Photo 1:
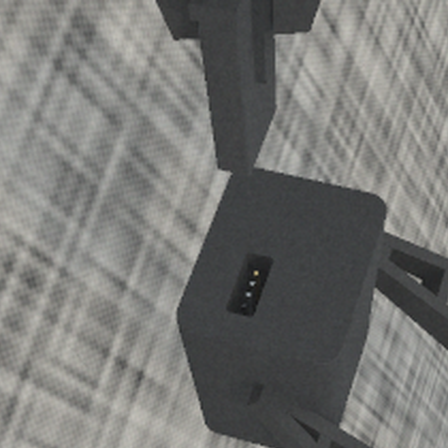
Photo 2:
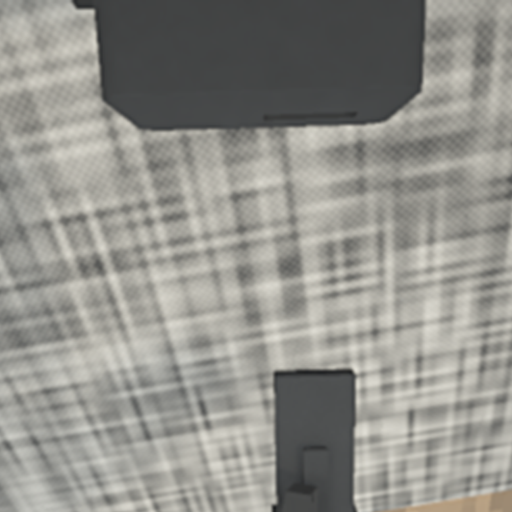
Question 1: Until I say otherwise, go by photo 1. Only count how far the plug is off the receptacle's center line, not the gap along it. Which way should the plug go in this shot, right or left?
It should go left.

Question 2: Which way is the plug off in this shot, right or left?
It's off to the right.

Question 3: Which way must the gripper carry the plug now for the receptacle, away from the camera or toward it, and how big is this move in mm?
Away from the camera, 1.4 mm.

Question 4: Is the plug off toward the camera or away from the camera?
toward the camera

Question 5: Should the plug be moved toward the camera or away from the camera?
away from the camera
